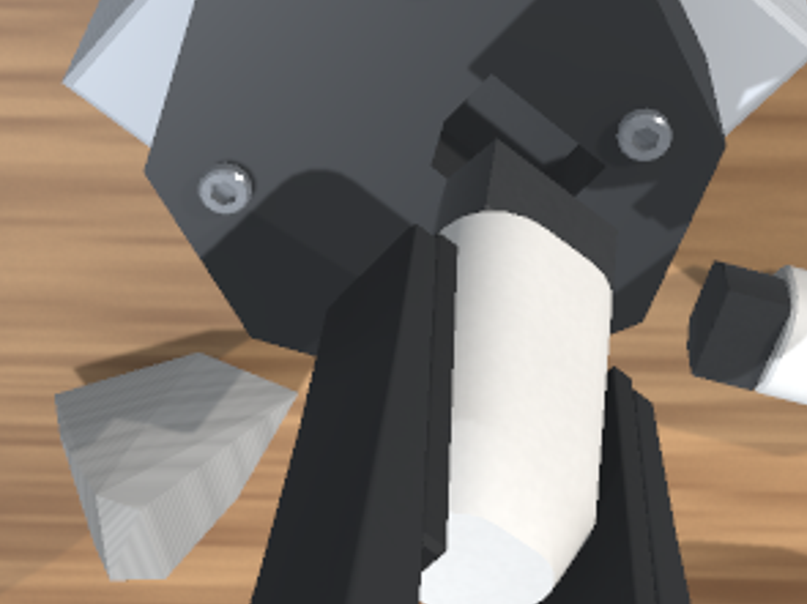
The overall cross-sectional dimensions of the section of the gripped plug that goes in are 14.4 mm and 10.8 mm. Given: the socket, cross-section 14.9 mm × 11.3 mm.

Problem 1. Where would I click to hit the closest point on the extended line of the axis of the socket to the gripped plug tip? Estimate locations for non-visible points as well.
x=510, y=235

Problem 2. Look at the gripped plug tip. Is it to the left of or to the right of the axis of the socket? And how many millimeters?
Right, 1 mm

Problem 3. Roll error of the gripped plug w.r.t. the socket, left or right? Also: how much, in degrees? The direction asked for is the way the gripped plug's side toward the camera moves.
0 degrees

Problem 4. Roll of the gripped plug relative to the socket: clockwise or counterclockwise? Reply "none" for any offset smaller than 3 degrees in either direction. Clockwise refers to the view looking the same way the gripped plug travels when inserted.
none

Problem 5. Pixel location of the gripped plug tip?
x=517, y=215

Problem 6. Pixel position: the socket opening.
x=510, y=159

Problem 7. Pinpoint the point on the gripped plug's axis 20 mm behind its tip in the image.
x=494, y=378

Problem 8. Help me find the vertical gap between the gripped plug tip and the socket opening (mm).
14 mm

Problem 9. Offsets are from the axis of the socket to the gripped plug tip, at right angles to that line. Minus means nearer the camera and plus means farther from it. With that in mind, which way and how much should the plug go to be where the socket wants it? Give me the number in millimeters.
+2 mm

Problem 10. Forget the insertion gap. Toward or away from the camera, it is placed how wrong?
Too much toward the camera

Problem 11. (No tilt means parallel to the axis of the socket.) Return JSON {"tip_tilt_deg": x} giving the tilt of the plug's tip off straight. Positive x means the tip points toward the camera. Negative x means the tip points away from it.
{"tip_tilt_deg": 10}

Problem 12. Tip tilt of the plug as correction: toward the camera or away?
As correction, the tip should be tilted 10° away from the camera.

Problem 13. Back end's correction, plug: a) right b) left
a

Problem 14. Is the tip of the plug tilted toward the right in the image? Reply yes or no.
yes

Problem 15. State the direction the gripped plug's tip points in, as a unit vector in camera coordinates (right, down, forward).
[0.12, -0.63, 0.77]

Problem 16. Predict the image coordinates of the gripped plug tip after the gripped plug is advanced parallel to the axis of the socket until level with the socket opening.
x=515, y=140

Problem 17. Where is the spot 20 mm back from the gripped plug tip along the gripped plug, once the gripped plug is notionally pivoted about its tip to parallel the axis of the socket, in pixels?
x=519, y=344

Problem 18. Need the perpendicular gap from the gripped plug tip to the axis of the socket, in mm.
2 mm
